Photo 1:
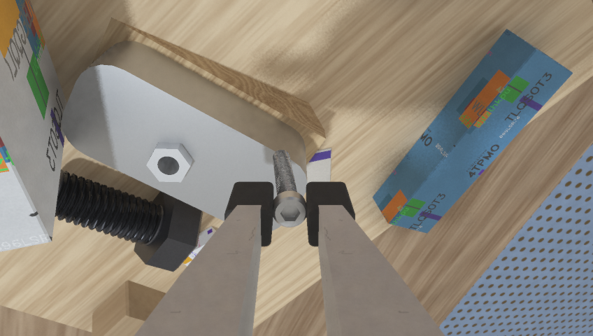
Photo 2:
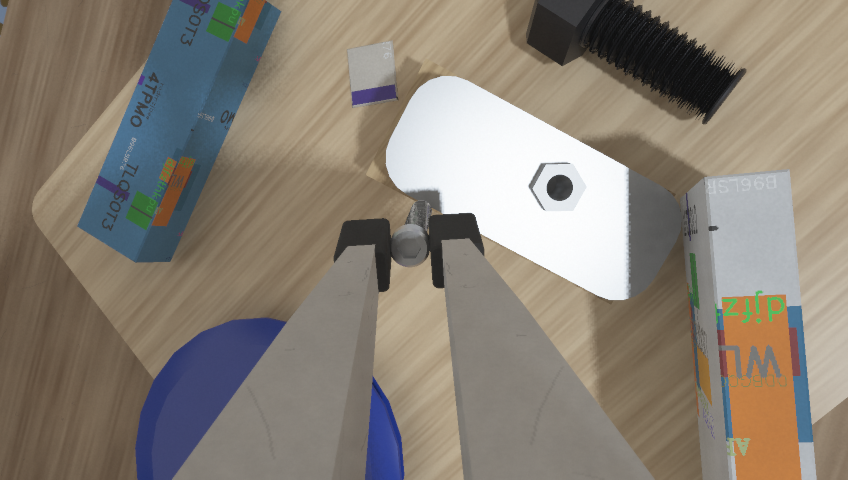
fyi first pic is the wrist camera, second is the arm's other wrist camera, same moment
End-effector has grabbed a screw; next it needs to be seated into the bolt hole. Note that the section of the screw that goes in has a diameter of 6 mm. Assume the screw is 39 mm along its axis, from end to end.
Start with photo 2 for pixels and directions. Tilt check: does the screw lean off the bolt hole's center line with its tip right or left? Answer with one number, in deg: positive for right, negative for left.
4.1
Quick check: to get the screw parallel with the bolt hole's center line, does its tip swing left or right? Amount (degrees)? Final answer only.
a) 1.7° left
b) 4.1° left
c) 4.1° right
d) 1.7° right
b
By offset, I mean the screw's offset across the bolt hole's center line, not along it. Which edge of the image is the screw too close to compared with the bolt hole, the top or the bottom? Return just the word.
bottom
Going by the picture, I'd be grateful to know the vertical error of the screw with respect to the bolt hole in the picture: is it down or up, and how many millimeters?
Down, 6.2 mm
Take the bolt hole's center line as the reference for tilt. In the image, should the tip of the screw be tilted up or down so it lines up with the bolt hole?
down
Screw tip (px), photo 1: (281, 157)
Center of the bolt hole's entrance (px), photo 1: (168, 165)
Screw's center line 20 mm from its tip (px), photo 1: (285, 182)
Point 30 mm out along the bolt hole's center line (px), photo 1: (145, 217)
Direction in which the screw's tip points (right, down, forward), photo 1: [-0.08, -0.40, 0.91]
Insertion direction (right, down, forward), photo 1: [0.00, -0.50, 0.86]
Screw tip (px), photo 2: (421, 210)
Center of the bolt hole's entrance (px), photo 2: (559, 187)
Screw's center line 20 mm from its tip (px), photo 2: (415, 227)
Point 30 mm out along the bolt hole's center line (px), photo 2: (585, 196)
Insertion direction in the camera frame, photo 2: [0.01, -0.14, 0.99]
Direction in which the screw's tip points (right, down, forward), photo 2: [0.08, -0.26, 0.96]
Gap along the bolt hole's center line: 0.5 mm
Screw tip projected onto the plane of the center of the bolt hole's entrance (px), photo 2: (421, 209)
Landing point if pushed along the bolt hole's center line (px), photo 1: (281, 156)
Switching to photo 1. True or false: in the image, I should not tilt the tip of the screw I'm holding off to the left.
True
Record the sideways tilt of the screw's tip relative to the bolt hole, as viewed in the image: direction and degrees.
Left, 2.6°
